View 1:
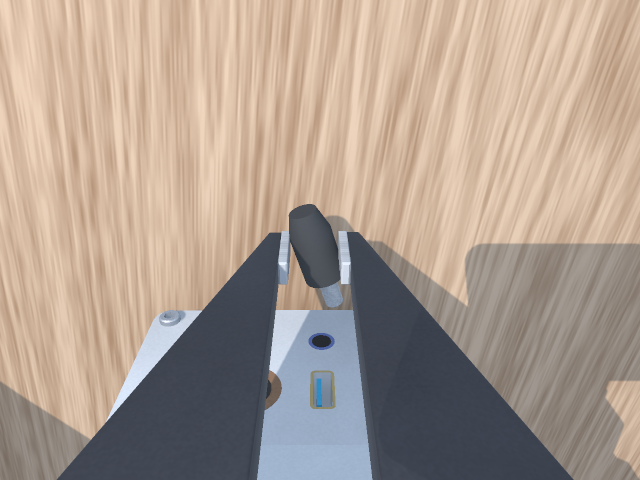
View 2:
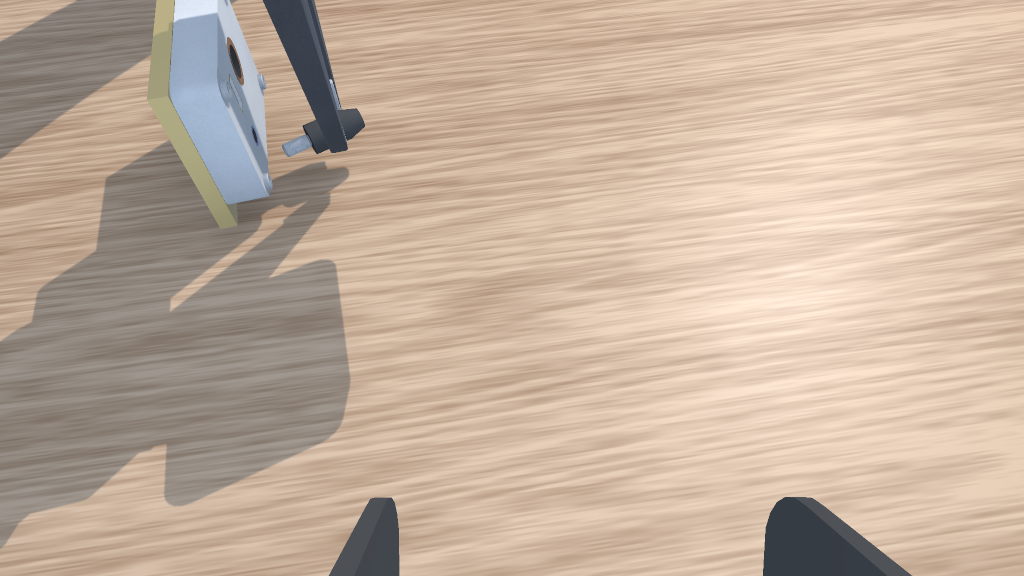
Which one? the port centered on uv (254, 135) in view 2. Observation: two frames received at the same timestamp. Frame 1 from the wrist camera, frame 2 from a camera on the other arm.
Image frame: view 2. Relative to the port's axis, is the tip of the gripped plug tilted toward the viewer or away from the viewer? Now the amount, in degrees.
Toward, 12 degrees
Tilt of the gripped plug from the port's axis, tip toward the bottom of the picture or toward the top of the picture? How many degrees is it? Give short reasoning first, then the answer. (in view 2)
Tip at x=284, y=151
30 mm back along its center line: x=353, y=120
If it were straight, that would be at x=359, y=136
The difference has a component of 16.6 px toward the top of the picture
At about 2.57 px/mm, that's 16.6 / 2.57 = 6.5 mm
Its tail end leans asin(6.5 / 30) = 13° that way, so its tip points toward the bottom of the picture
Answer: Down, 13 degrees
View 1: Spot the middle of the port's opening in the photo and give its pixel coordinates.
x=321, y=341
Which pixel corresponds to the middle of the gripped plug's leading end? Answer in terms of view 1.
x=335, y=303
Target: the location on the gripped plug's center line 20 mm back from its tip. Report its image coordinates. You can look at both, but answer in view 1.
x=316, y=250
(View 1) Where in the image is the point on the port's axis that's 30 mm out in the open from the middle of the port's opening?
x=322, y=255
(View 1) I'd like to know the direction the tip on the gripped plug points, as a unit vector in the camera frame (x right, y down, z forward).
[0.29, 0.83, 0.48]
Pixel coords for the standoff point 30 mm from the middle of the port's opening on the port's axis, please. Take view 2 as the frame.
x=331, y=120
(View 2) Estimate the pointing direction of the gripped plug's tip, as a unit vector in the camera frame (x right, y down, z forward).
[-0.85, 0.46, -0.24]
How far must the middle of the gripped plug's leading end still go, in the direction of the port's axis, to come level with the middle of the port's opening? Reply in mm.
9.1 mm
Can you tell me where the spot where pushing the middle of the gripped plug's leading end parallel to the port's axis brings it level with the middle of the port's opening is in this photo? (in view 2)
x=261, y=156
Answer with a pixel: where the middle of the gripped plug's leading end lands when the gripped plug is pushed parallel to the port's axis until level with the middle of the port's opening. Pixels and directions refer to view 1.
x=334, y=327
